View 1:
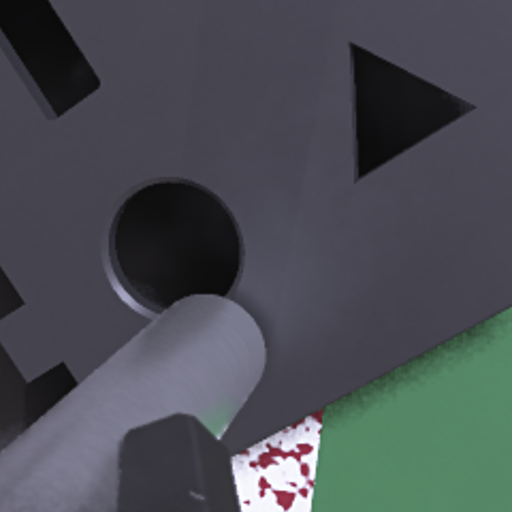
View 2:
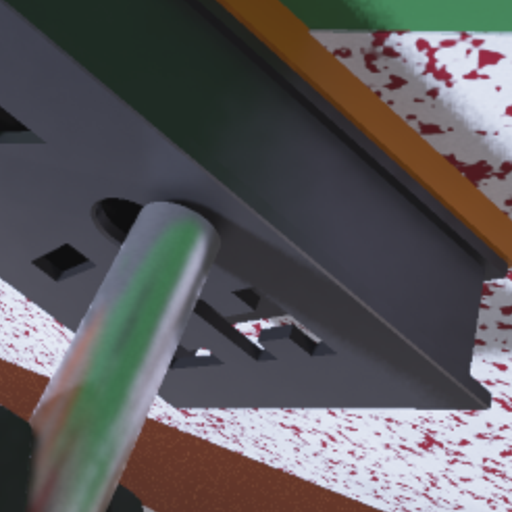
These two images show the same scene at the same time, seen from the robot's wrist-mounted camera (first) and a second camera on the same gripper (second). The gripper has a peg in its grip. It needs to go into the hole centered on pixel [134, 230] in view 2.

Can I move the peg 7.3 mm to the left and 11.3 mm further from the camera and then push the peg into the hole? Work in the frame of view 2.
Yes. It's already straight, so go ahead.
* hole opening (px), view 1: (171, 251)
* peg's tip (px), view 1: (208, 351)
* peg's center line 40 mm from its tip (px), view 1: (92, 480)
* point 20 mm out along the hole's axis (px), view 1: (117, 290)
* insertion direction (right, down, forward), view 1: [0.25, -0.24, 0.94]
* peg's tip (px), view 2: (179, 230)
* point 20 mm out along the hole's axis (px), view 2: (89, 315)
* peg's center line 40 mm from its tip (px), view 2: (77, 442)
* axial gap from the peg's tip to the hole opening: 2.2 mm
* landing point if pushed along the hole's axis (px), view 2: (183, 220)
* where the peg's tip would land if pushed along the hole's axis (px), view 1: (212, 346)
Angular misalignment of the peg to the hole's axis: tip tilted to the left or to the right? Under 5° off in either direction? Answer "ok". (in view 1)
ok
